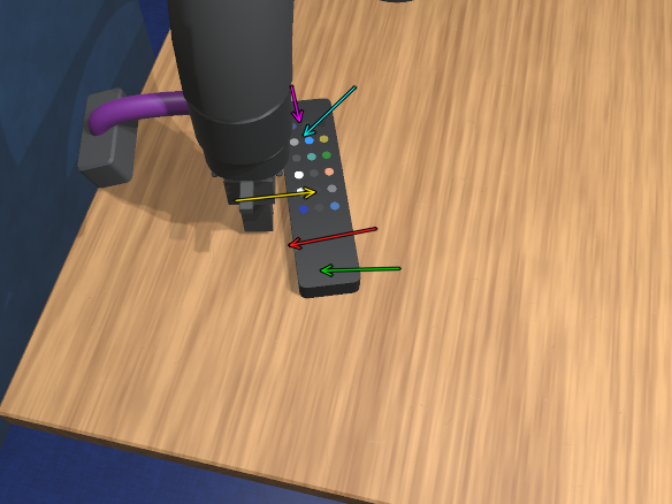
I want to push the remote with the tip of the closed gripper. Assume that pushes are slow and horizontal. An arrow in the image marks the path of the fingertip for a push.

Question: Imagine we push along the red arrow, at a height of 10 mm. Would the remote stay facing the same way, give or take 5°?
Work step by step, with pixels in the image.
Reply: The push goes from (375, 228) to (290, 245).
In the image, it goes mostly left.
The center of mass is at (316, 192).
The push's line passes below the center of mass.
Pushing left, below the center of mass, turns it clockwise.
Answer: No.
